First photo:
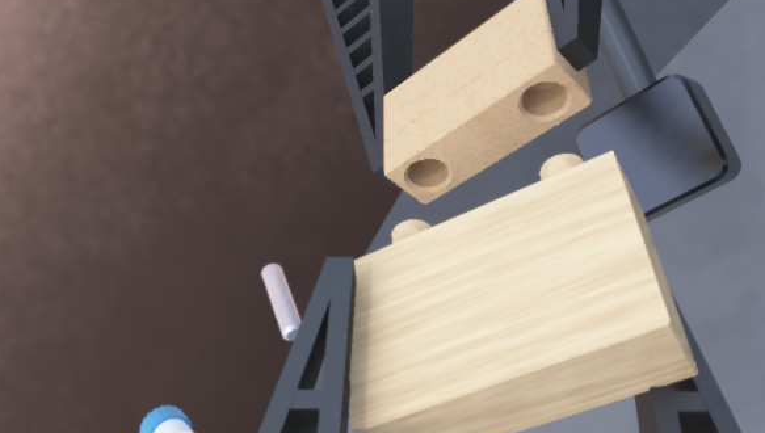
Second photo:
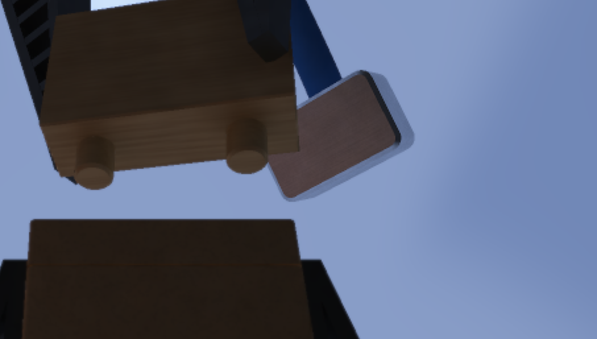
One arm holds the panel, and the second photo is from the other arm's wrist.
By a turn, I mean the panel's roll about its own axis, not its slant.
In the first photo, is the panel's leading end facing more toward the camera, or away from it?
Away
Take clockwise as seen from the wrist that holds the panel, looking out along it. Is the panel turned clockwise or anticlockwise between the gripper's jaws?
Anticlockwise
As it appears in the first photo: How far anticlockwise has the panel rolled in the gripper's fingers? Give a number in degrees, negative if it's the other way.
27.6
